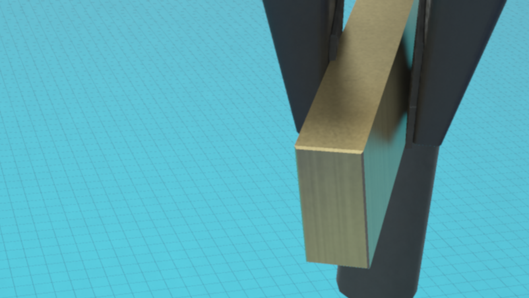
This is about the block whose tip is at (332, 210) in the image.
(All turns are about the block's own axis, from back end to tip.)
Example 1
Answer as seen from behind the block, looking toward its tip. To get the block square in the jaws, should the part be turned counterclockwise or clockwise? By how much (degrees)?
counterclockwise, 6°
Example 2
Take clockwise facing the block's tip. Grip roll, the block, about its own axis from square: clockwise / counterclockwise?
counterclockwise
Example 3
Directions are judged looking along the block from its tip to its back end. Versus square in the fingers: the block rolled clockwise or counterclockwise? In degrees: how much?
counterclockwise, 6°
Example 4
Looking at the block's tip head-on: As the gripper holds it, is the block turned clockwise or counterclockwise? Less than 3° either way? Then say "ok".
counterclockwise
